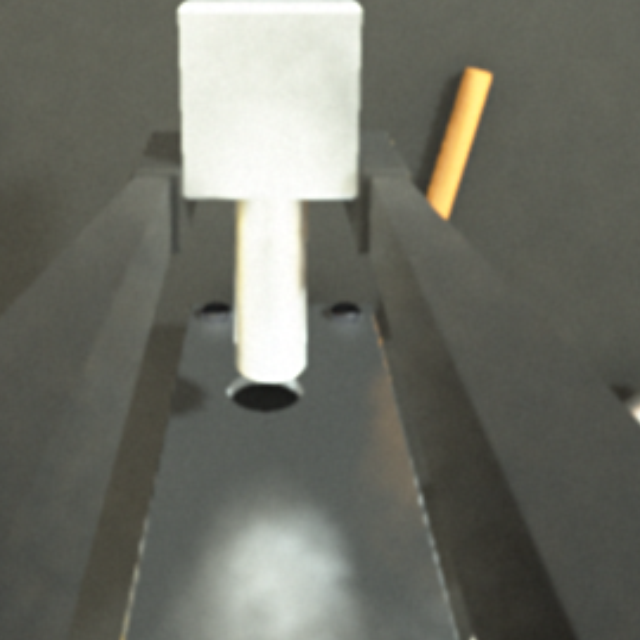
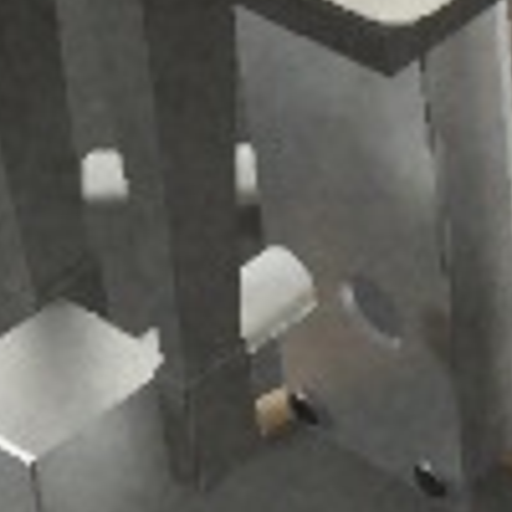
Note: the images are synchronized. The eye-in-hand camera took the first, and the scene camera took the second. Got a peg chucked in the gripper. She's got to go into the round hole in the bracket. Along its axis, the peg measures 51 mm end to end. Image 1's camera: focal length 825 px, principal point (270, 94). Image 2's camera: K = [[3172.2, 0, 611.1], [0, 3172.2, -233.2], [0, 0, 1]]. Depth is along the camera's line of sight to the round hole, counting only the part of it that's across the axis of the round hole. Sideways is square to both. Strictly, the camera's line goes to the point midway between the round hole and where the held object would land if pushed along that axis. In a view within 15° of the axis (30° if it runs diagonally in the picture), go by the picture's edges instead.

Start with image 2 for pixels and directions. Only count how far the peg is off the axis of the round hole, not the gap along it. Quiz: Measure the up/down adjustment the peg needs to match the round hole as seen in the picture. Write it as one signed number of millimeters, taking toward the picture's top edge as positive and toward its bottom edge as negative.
-9.7 mm
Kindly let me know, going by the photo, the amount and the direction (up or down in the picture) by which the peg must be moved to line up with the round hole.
Down, 9.7 mm
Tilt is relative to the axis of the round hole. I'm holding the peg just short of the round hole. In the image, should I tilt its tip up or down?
Up
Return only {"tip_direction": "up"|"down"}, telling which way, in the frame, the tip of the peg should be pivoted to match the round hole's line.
{"tip_direction": "up"}
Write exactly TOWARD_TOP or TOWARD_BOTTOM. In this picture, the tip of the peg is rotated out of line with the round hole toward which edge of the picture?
TOWARD_BOTTOM
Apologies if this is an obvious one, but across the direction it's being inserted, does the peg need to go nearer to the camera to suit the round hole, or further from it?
further
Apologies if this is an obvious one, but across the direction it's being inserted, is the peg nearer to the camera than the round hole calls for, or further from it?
nearer
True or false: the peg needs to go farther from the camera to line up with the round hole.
True
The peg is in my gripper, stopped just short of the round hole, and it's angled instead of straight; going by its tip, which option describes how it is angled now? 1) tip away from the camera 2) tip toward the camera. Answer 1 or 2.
1
